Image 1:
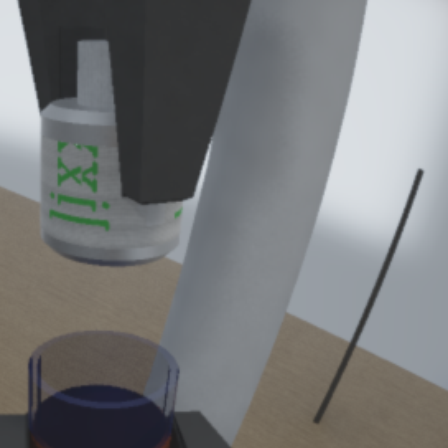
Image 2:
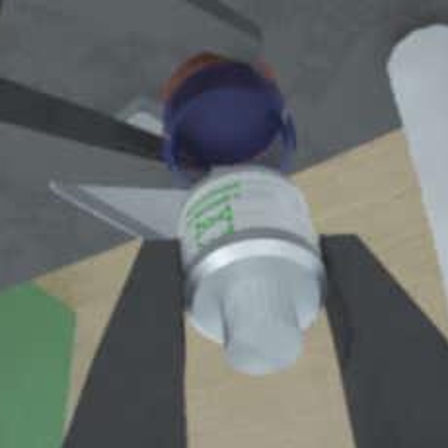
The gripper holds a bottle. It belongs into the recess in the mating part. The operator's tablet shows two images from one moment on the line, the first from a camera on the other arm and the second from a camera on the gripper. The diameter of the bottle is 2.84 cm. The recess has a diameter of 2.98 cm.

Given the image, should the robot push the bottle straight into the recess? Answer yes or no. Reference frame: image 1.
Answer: Yes. It's lined up and straight, so push it straight in.
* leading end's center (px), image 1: (109, 244)
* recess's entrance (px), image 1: (103, 365)
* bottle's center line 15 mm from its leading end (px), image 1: (112, 172)
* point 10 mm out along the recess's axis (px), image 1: (106, 325)
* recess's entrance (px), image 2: (230, 146)
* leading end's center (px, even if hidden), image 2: (242, 214)
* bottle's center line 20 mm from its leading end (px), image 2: (252, 273)
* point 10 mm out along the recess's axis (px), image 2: (234, 168)
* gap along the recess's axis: 28.4 mm
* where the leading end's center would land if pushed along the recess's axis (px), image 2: (230, 146)
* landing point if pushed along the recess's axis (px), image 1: (103, 365)
